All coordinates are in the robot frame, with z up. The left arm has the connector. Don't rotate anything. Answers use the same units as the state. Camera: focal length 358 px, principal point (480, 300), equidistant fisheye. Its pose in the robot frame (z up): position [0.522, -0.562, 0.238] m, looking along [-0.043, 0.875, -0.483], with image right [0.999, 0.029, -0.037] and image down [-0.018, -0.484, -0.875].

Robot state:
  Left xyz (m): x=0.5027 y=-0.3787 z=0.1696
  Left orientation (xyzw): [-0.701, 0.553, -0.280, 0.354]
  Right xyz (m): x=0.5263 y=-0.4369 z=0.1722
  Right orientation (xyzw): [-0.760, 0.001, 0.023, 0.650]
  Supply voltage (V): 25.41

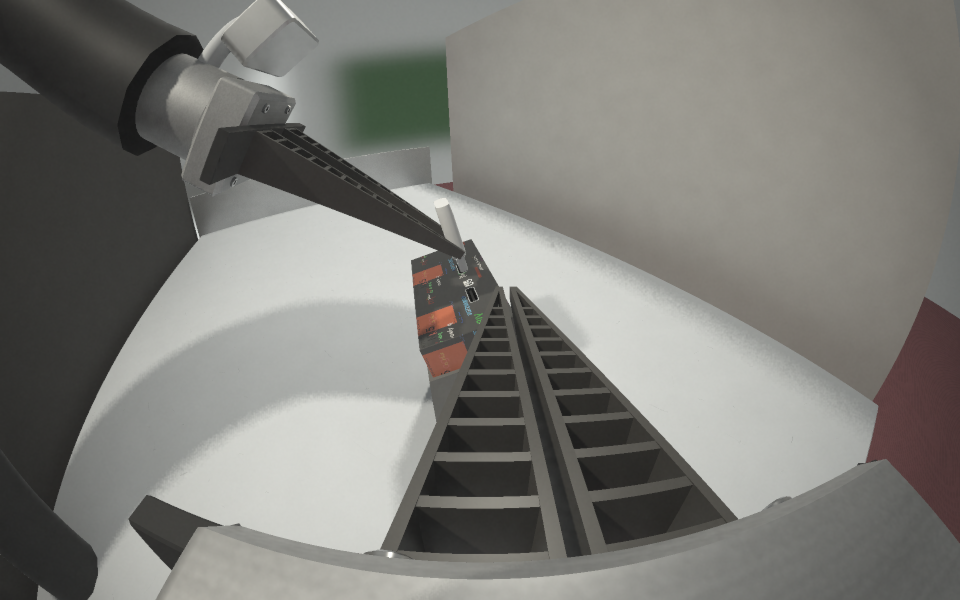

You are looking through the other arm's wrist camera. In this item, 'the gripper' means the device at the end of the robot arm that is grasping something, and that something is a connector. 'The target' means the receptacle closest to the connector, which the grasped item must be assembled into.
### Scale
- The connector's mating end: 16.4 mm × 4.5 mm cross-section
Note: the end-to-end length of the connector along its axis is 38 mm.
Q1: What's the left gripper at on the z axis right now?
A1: 0.1696

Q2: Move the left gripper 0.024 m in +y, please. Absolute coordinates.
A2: x=0.5027 y=-0.3547 z=0.1696

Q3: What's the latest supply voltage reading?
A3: 25.41 V
